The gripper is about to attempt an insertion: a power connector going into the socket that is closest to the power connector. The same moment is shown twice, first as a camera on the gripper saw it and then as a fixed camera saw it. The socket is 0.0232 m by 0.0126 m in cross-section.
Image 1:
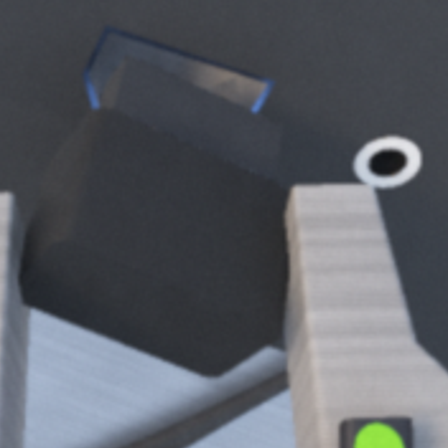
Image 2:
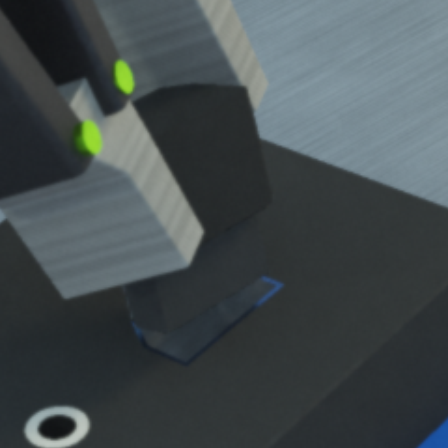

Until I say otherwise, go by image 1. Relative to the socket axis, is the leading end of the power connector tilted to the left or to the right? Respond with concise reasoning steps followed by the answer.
Leading end at (185, 111)
30 mm back along its center line: (141, 313)
If it were straight, that would be at (197, 283)
The difference has a component of 58.5 px to the left
At about 8.87 px/mm, that's 58.5 / 8.87 = 6.6 mm
Its tail end leans asin(6.6 / 30) = 13° that way, so its leading end points to the right
Answer: right
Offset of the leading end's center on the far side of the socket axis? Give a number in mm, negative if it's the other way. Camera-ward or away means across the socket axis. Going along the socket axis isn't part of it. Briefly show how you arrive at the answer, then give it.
Image 1: leading end at (185, 111), socket at (171, 92)
Image 2: leading end at (192, 299), socket at (200, 309)
Let g be the gap along the axis, d the offset away from image 1's camera, and s the offset to the right in image 1
s ≈ 1.8 mm
In image 1 it looks 2.6 mm out along the axis: 0.62 g + 0.79 d - 0.01 s = 2.6
In image 2 it looks -1.1 mm across the axis (right is positive): -0.96 d - 0.27 s = -1.1
Solving: g = 3.4 mm, d = 0.6 mm
Answer: 0.6
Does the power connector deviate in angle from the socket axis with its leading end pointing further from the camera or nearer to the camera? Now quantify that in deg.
12° nearer
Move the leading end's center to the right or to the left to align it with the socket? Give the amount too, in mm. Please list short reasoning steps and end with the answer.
Leading end at (185, 111), socket at (171, 92)
Gap along the axis ≈ 3.4 mm
Pushed straight in, it lands at (184, 95)
Its miss has a component of 13.4 px to the right
Scale that way ≈ 7.28 px/mm
Offset = 13.4 / 7.28 = 1.8 mm
Answer: 1.8 mm left
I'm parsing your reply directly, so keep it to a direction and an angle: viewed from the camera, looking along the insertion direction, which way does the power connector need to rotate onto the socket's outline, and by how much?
counterclockwise 4°
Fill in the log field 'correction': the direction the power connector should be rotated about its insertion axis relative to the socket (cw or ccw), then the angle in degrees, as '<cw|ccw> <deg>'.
ccw 4
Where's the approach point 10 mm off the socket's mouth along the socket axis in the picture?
(173, 140)
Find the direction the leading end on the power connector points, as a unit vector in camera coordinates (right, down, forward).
[0.20, -0.71, 0.68]
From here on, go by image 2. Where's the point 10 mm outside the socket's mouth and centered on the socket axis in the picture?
(196, 258)
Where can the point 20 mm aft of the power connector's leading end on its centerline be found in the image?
(162, 179)
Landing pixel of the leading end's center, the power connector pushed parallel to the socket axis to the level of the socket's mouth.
(194, 316)
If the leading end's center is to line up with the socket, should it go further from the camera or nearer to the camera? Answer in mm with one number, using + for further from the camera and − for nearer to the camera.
1.6
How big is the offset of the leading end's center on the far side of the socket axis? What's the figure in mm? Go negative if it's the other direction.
-1.6
